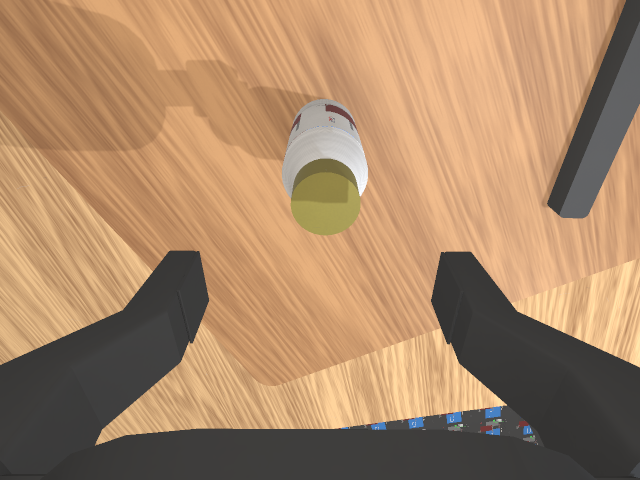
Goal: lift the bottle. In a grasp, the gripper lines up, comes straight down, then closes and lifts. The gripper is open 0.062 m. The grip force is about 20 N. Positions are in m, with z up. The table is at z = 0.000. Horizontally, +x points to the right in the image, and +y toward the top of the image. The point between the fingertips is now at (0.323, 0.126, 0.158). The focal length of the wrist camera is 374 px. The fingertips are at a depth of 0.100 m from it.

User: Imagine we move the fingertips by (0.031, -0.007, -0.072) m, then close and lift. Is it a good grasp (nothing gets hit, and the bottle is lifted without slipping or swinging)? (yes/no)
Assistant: no

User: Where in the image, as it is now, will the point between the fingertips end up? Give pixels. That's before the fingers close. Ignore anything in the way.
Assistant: (389, 189)

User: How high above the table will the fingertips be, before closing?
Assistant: 0.086 m

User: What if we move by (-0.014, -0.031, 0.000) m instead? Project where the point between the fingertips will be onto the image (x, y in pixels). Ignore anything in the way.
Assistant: (274, 356)

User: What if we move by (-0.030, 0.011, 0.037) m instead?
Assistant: (144, 357)
